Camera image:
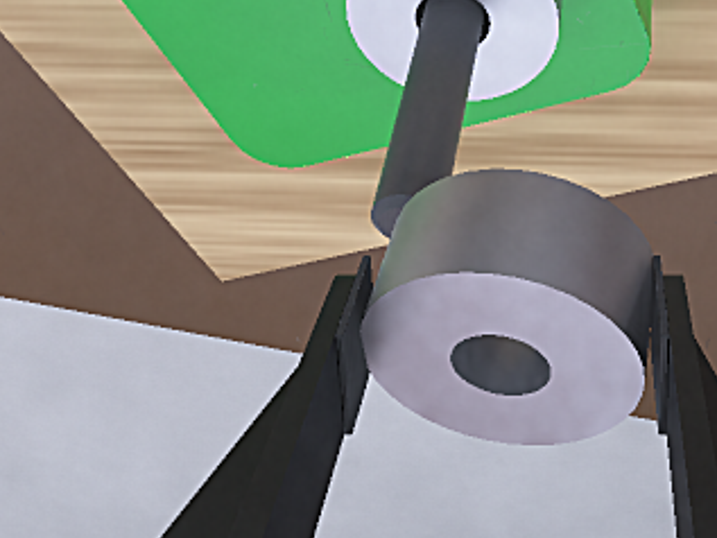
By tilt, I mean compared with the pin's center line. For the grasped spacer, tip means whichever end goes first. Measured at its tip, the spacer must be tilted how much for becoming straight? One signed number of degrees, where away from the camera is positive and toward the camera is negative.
+2°

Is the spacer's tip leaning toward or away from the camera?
It's leaning toward the camera.

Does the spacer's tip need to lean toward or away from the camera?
It needs to lean away from the camera.

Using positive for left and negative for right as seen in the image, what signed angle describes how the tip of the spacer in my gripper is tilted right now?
-4°

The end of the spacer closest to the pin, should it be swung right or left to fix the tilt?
It should be swung left.

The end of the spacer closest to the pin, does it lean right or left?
It leans right.

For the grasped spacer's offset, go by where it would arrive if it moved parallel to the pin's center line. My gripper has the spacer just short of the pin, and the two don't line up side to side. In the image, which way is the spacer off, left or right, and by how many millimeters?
Right, 17.3 mm
